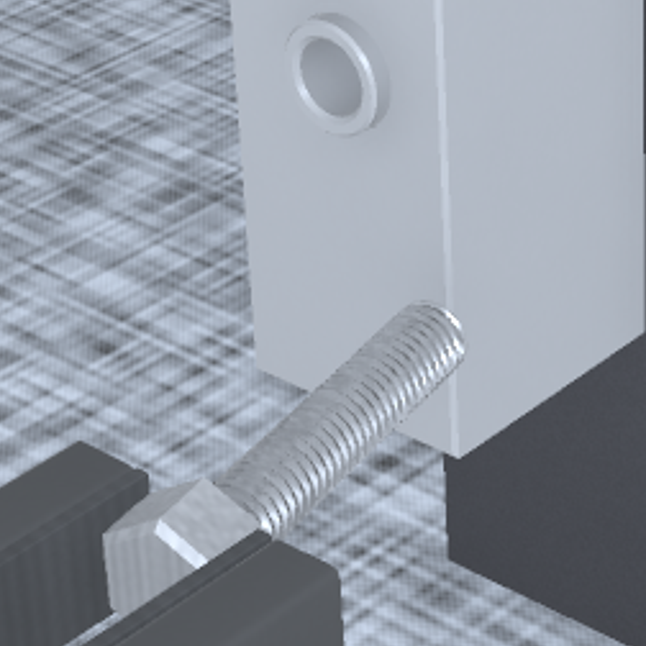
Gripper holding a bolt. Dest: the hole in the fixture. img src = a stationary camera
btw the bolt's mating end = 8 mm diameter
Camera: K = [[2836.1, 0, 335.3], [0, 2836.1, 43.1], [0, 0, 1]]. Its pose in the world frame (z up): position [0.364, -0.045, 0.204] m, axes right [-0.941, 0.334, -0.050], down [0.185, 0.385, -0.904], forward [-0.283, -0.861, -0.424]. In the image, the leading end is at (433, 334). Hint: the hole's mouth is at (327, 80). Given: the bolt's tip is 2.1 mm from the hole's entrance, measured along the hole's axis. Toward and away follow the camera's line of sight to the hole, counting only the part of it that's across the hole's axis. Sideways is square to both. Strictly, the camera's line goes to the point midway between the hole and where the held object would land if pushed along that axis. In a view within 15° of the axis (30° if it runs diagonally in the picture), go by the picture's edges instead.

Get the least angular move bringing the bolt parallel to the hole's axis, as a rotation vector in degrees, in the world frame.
[0, 0, -11]

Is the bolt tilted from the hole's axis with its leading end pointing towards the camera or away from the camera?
Away

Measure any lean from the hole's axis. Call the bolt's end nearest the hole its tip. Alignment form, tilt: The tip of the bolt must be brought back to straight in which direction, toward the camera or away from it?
The tip must be brought back 9° toward the camera.

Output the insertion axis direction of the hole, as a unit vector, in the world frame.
[-0.88, -0.47, 0.00]

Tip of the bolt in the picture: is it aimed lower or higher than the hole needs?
higher

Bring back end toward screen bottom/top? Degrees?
Toward screen top, 7°

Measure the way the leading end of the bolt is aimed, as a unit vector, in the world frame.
[-0.77, -0.64, 0.00]

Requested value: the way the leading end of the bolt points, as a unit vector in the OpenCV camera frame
[0.51, -0.38, 0.77]

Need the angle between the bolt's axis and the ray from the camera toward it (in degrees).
42°

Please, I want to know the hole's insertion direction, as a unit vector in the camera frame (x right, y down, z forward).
[0.67, -0.34, 0.66]

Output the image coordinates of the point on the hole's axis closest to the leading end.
(312, 87)

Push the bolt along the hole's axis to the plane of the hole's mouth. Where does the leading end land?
(448, 325)
